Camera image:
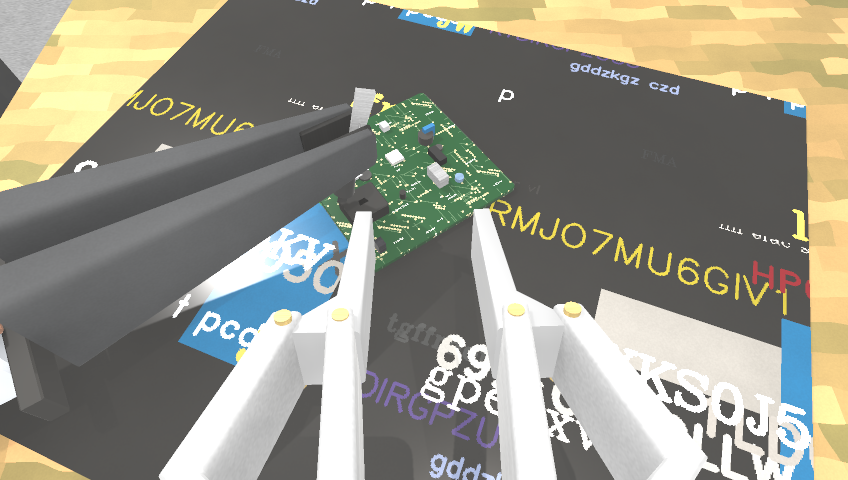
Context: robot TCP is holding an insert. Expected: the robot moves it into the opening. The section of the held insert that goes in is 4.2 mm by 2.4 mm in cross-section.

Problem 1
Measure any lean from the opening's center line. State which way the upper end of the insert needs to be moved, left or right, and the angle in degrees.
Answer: Left, 18 degrees

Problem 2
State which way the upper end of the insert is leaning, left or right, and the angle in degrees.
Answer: Right, 18 degrees

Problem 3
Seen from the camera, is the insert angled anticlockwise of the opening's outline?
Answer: No

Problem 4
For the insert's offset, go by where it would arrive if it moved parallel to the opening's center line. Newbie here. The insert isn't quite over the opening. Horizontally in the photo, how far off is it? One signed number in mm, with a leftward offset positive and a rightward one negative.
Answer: +9.4 mm

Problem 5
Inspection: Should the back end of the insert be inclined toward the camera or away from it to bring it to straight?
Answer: The back end should be inclined 5° toward the camera.

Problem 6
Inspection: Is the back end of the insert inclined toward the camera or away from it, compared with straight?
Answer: The back end is inclined 5° away from the camera.
